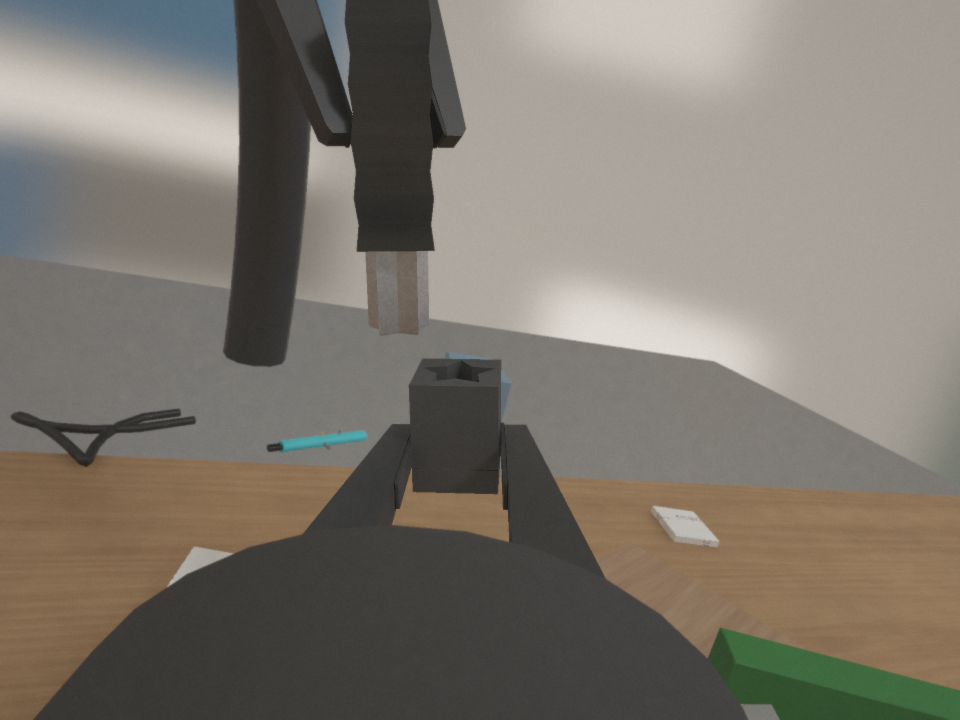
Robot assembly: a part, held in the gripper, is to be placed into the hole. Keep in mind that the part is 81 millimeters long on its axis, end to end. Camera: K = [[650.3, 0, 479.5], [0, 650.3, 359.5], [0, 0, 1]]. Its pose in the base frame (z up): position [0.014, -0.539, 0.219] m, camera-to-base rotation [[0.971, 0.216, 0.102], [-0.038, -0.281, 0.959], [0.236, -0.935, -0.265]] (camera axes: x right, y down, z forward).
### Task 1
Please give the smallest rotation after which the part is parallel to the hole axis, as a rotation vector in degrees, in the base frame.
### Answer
[-1, -1, 0]
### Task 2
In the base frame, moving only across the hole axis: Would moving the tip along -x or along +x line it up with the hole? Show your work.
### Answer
Move right ≈ 16.1 mm, along [0.97, 0.04, 0.24]
Move farther from the camera ≈ -1.6 mm, along [-0.04, 1.00, 0.00]
x: 16.1 × 0.97 + -1.6 × -0.04 = 15.7 mm
Answer: +x
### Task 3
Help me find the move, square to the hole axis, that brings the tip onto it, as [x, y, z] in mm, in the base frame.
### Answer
[15.6, -0.9, 3.9]
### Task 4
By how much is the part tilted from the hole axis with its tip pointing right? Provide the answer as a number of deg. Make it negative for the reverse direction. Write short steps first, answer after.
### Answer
Tip at (399, 328)
50 mm back along its center line: (392, 138)
If it were straight, that would be at (391, 138)
The difference has a component of 1.6 px right
At about 3.95 px/mm, that's 1.6 / 3.95 = 0.4 mm
Its tail end leans asin(0.4 / 50) = 0° that way
Answer: 0
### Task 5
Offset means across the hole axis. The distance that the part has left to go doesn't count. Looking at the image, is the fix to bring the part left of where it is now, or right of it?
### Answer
The fix is to bring it right.
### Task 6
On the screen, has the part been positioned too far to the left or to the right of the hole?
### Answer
It has been positioned too far to the left.
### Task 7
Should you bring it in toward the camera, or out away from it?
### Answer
In toward the camera
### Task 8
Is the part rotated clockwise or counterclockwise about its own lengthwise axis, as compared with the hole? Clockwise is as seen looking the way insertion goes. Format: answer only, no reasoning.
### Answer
Counterclockwise
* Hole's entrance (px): (457, 371)
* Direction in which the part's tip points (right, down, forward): [-0.01, 0.95, 0.31]
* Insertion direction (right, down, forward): [0.00, 0.96, 0.29]
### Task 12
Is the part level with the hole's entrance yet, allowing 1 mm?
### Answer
No
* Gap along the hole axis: 12.5 mm
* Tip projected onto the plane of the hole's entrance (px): (400, 371)
